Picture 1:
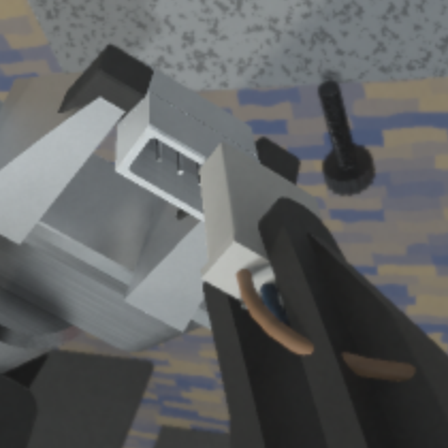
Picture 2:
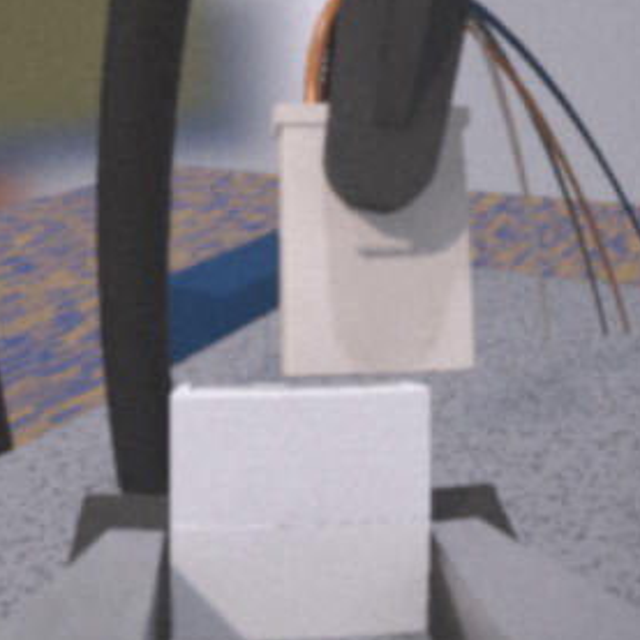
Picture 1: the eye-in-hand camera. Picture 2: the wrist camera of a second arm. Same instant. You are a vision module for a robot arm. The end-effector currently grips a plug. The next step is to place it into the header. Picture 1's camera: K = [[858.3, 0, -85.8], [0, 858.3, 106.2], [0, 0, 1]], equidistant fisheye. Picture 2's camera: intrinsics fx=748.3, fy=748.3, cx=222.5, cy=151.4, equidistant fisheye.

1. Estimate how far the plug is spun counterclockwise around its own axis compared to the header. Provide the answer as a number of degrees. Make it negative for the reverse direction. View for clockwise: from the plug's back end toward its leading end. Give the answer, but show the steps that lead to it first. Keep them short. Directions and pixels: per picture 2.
Across its leading end, its midline runs from x=283, y=376 to x=466, y=369
Matched to the header, that would run from x=283, y=376 to x=467, y=369
So it's rolled about 0°
Answer: 0
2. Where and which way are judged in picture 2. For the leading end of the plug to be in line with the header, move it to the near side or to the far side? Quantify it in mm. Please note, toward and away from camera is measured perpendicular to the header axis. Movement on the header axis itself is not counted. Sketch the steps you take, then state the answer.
Picture 2: leading end at x=377, y=374, header at x=297, y=387
Picture 1: leading end at x=258, y=184, header at x=191, y=183
Let g be the gap along the axis, d the offset away from picture 2's camera, and s the offset to the right in picture 2
s ≈ 8.0 mm
In picture 2 it looks 1.2 mm out along the axis: 1.0 g + 0.06 d = 1.2
In picture 1 it looks 11.0 mm across the axis (right is positive): 0.75 d + 0.67 s = 11.0
Solving: g = 0.7 mm, d = 7.5 mm
Answer: 7.5 mm to the near side
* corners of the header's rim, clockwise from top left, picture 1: x=152, y=135, x=254, y=196, x=227, y=228, x=126, y=169
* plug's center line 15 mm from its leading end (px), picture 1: x=269, y=238
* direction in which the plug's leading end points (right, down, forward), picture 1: [0.23, -0.44, 0.87]
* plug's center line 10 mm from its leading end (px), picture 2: x=375, y=279
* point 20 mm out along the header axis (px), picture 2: x=294, y=182
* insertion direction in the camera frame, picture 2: [0.00, 0.97, -0.25]
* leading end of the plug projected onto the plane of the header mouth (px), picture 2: x=377, y=381
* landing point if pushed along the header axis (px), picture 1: x=258, y=182
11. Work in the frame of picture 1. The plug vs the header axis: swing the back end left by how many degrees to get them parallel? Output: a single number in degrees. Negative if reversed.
0
